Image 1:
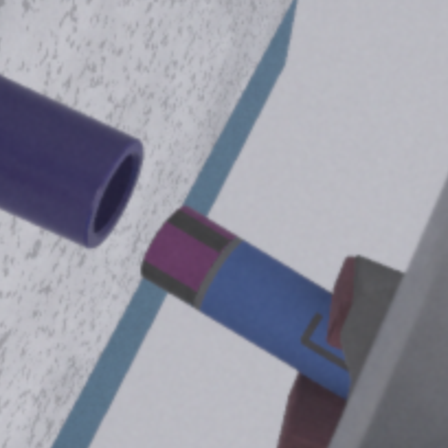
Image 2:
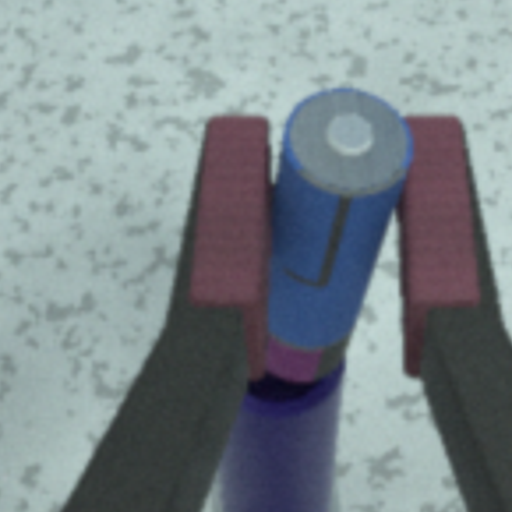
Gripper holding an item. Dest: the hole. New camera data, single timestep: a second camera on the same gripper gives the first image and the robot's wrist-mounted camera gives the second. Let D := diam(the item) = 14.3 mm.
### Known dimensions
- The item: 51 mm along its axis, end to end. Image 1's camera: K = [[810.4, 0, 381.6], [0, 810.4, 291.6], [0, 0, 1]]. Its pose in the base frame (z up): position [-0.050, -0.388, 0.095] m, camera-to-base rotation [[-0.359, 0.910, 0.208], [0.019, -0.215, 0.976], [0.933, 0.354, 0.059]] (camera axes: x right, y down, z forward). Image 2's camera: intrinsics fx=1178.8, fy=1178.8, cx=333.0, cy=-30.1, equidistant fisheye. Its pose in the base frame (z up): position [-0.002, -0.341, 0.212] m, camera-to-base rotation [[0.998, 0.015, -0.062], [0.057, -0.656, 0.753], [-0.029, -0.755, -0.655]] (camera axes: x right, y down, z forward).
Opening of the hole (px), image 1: [116, 195]
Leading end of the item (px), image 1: [163, 240]
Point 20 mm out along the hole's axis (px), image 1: [225, 245]
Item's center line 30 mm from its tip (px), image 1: [315, 332]
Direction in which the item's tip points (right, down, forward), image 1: [-0.86, -0.52, -0.01]
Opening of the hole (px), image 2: [278, 357]
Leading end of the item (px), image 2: [299, 337]
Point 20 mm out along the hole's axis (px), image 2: [279, 284]
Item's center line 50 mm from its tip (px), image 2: [349, 138]
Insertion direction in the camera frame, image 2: [-0.04, 0.76, 0.65]
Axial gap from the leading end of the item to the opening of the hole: 10.5 mm
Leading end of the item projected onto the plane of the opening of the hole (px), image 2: [297, 373]
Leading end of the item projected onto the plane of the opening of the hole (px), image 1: [105, 213]
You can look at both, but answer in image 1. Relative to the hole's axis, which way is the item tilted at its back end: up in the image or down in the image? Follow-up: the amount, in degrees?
Down, 7 deg
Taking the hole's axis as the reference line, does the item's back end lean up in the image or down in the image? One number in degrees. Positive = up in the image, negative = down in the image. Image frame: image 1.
-7
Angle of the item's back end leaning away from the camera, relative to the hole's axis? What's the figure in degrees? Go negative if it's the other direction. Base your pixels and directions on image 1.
-4
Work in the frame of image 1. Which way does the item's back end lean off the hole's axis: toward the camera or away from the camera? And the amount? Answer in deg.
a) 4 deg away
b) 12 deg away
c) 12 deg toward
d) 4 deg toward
d
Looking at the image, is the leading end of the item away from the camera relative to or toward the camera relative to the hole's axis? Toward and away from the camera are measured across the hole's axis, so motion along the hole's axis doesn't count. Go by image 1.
Toward
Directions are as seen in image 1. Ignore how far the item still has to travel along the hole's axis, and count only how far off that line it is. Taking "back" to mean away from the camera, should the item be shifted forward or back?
back
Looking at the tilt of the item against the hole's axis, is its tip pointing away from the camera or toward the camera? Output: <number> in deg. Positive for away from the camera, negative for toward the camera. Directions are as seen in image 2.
6
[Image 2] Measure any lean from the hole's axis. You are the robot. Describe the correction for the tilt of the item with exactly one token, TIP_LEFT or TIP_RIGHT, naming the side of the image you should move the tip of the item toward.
TIP_RIGHT
